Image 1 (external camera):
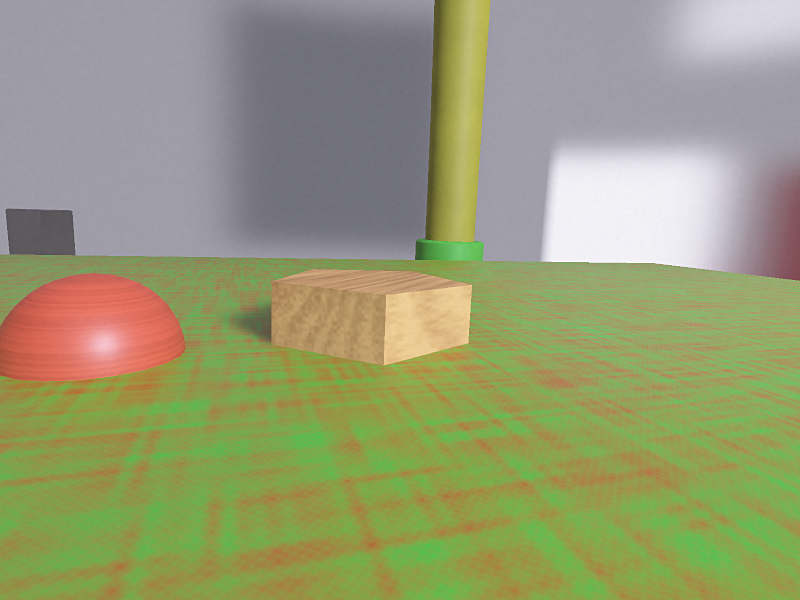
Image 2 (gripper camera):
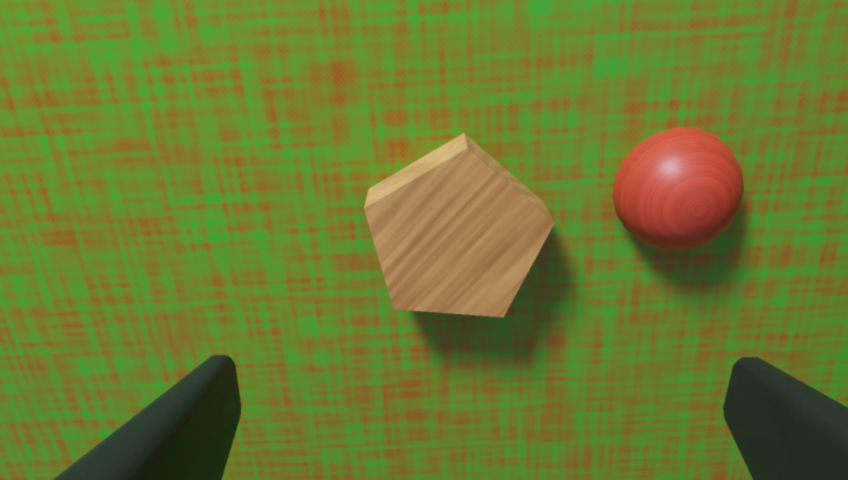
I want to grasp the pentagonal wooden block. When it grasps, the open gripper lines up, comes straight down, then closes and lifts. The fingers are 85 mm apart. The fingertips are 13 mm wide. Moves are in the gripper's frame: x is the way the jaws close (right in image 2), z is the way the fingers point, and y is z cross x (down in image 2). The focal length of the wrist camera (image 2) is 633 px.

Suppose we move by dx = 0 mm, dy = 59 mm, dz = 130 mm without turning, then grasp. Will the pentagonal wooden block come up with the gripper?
No.
